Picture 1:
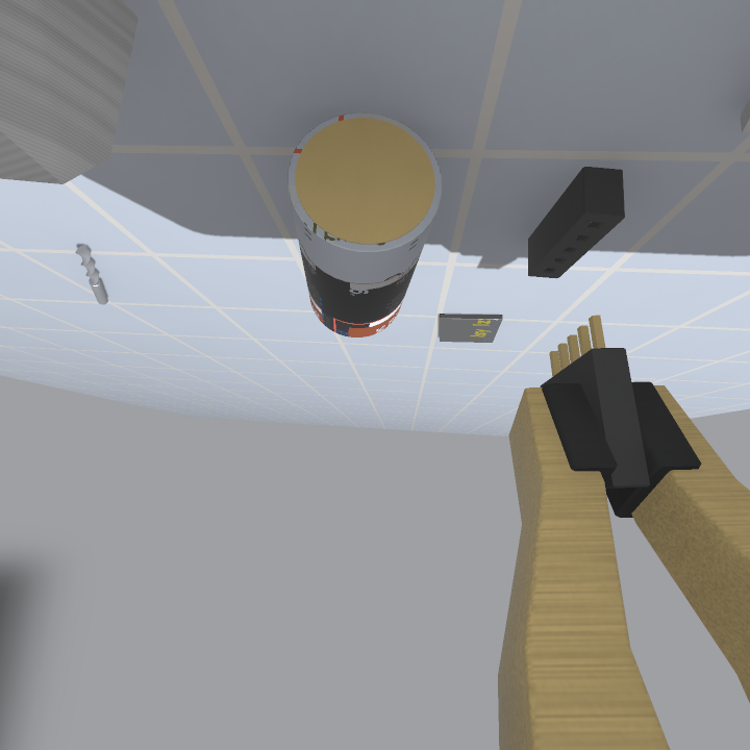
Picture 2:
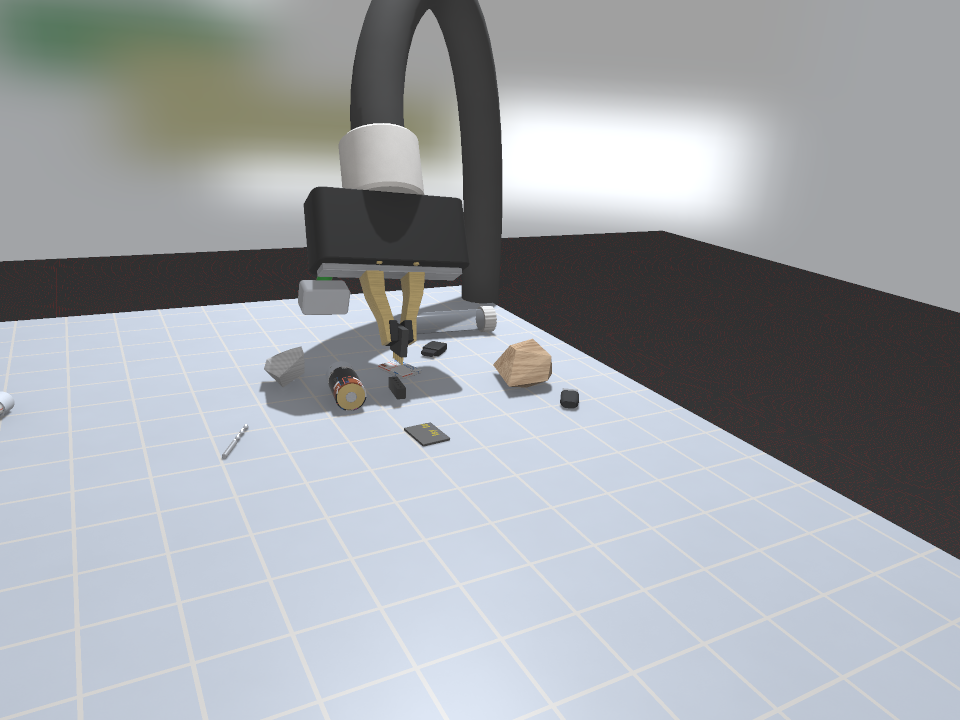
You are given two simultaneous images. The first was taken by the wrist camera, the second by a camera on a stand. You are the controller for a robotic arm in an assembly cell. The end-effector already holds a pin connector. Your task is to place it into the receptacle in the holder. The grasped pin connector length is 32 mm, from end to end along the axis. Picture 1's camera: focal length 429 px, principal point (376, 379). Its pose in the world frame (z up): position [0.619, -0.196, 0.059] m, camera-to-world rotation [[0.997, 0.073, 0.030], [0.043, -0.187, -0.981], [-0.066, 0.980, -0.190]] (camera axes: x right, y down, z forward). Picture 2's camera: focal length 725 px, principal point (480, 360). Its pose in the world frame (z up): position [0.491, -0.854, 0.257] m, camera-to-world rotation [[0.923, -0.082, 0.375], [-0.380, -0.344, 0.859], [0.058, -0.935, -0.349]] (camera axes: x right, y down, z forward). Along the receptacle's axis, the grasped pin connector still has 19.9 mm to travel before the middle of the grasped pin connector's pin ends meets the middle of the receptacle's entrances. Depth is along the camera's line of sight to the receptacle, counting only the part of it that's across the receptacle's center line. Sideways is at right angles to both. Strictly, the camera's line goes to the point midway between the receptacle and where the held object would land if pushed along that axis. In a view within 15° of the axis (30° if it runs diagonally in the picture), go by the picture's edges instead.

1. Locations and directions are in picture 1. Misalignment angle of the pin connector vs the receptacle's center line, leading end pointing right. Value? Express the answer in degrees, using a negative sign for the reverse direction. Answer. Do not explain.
-6
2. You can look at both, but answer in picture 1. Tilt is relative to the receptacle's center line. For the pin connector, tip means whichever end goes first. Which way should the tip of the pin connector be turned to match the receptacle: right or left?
Right
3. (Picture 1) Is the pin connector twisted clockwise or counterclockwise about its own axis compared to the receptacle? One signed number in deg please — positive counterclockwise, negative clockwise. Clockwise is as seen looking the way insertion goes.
4
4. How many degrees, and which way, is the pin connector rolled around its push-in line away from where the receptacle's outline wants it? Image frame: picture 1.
4° counterclockwise.
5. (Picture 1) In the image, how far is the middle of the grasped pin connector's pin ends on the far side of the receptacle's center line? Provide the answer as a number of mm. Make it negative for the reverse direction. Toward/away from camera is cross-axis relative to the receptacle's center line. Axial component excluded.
0.1
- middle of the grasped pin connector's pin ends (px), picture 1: (571, 336)
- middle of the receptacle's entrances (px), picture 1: (569, 250)
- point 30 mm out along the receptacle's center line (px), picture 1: (572, 382)
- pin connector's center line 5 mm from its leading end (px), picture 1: (575, 358)
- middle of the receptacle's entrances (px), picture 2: (397, 382)
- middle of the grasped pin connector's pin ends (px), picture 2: (397, 361)
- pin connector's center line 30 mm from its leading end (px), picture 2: (400, 328)
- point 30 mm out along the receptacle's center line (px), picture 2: (397, 350)
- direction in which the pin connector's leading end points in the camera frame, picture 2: [-0.10, 0.96, 0.25]
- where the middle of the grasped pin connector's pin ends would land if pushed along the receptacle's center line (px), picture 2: (397, 382)
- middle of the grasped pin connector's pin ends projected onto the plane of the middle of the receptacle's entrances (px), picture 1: (570, 250)
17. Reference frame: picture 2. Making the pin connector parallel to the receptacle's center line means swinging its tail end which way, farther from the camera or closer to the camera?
closer
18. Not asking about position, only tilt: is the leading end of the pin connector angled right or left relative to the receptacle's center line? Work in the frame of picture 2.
left
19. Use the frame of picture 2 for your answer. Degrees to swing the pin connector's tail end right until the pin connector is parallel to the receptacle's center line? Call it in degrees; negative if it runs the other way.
-3
